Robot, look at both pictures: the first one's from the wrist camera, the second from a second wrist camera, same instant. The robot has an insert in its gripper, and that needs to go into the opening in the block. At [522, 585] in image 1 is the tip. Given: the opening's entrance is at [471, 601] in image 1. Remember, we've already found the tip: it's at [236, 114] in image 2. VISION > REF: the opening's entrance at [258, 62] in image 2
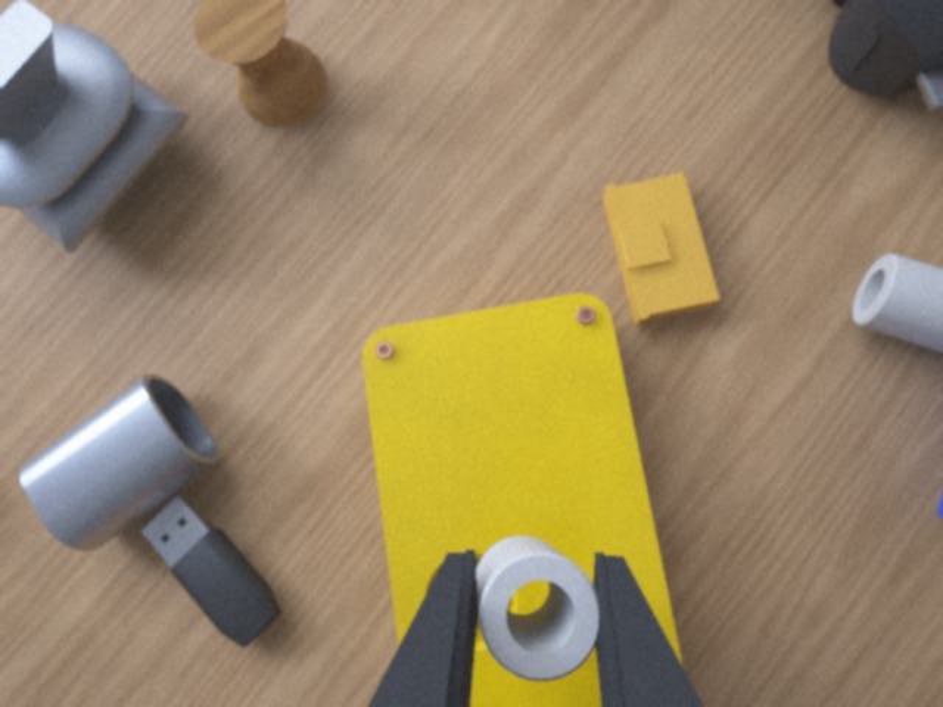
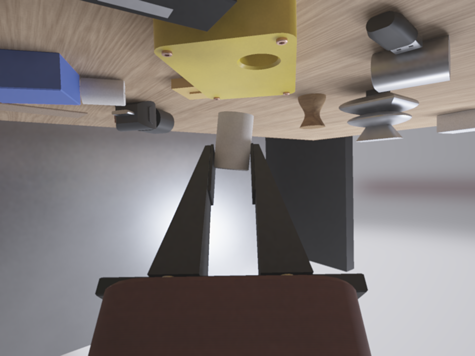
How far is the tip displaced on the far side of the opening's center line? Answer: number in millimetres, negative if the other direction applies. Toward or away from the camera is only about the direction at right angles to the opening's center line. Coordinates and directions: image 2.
6.8
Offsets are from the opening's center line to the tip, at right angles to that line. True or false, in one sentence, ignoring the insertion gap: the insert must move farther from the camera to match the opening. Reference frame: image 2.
False, it must not move farther from the camera.
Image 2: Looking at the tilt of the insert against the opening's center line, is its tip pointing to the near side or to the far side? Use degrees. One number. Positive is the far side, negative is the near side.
-0.5
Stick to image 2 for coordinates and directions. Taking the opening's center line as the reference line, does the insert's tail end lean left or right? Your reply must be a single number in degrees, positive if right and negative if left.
-6.6
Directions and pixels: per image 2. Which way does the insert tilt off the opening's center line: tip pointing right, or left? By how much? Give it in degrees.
right, 6.6 degrees
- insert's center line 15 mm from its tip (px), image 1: [531, 601]
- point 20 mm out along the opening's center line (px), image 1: [460, 623]
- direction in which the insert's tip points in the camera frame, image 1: [-0.02, 0.19, 0.98]
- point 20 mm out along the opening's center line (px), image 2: [259, 107]
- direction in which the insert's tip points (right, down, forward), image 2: [0.09, -0.99, -0.05]
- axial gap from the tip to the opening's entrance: 21.7 mm
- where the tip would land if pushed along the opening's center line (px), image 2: [234, 68]
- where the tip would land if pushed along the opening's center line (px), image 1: [523, 567]
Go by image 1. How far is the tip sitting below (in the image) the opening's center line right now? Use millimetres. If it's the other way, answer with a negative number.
-6.9
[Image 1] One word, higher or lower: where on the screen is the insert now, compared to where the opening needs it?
higher
